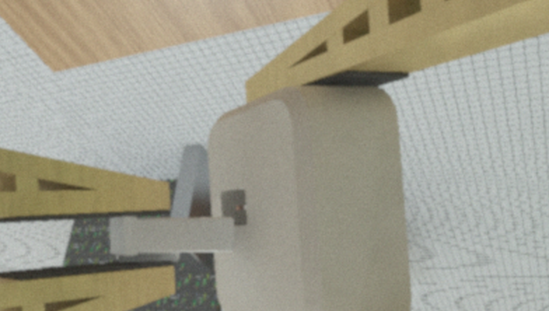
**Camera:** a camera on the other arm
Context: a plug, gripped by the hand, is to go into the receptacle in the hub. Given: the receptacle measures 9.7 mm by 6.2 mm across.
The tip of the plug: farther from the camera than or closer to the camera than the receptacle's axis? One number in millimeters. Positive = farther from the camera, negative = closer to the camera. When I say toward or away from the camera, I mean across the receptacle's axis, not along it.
-1.7
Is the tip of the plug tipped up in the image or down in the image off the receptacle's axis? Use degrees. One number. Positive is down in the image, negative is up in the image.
2
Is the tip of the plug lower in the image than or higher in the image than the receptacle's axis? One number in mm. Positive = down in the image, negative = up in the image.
4.3
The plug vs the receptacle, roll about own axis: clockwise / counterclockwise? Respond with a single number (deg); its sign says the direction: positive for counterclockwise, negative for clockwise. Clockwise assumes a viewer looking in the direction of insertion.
0
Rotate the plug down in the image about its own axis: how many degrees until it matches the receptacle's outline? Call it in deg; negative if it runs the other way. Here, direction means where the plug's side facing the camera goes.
0
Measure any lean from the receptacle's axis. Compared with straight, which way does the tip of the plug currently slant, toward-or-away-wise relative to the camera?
Toward the camera
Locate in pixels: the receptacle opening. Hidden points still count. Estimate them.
[233, 207]
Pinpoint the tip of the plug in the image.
[224, 234]
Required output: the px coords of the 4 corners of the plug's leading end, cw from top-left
[214, 218], [234, 217], [235, 251], [214, 250]
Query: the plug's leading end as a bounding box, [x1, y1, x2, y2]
[214, 217, 235, 251]
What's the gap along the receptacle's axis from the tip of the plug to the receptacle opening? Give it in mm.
2.8 mm
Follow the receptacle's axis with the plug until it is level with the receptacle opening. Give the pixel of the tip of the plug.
[239, 233]
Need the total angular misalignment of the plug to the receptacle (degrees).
4°
